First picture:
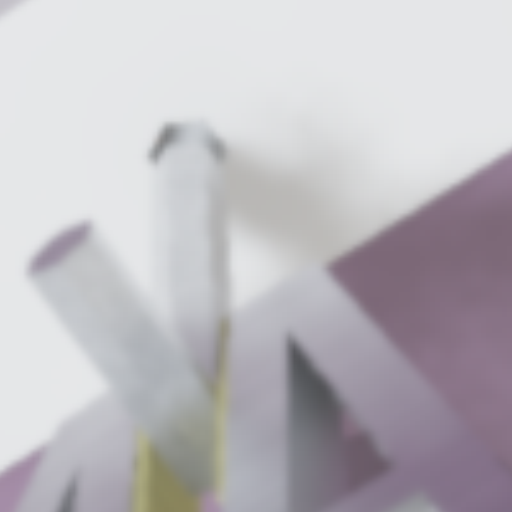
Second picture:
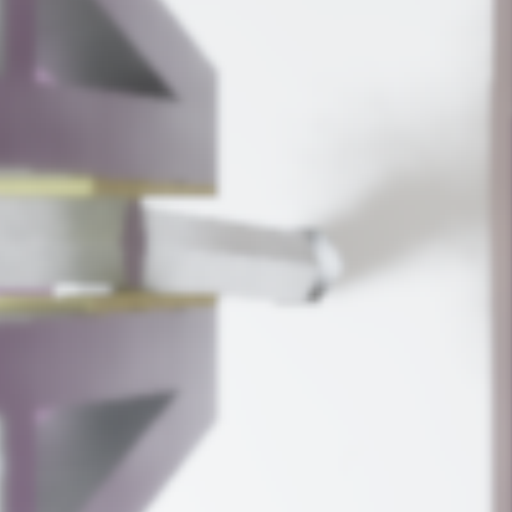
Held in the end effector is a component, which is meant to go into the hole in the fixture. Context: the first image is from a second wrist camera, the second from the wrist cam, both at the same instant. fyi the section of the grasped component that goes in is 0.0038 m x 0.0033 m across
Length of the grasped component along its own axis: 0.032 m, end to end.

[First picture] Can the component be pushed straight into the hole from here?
Yes. It's lined up and straight, so push it straight in.
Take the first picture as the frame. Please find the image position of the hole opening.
(188, 155)
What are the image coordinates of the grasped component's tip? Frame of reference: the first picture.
(187, 174)
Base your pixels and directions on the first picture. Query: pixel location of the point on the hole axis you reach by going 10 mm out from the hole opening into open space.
(186, 232)
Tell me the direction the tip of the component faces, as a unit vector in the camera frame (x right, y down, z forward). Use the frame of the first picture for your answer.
[-0.04, -0.23, 0.97]
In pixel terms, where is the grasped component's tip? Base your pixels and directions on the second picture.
(283, 266)
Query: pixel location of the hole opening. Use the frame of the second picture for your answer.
(297, 266)
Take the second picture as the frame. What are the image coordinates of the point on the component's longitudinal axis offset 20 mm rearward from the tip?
(160, 251)
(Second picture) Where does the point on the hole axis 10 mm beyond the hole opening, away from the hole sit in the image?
(241, 265)
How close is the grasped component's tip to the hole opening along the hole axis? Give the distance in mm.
2.6 mm
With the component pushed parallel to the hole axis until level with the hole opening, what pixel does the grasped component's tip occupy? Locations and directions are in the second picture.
(297, 266)
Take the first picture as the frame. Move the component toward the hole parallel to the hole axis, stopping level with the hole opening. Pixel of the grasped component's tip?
(187, 155)
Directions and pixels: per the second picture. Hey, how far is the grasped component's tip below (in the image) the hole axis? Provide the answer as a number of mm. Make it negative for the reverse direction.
0.0
